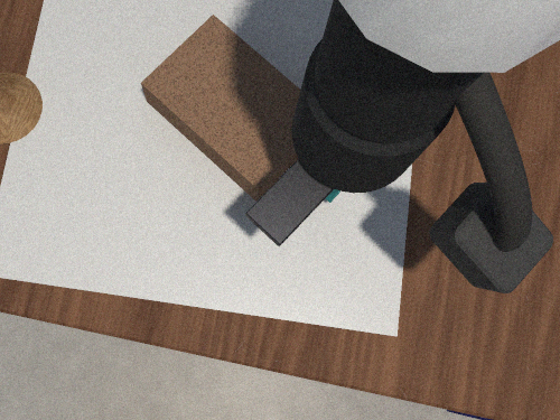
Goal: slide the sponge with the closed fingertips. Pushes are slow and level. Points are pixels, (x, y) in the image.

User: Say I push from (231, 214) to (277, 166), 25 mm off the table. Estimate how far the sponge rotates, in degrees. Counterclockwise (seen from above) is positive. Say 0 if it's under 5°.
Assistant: 17
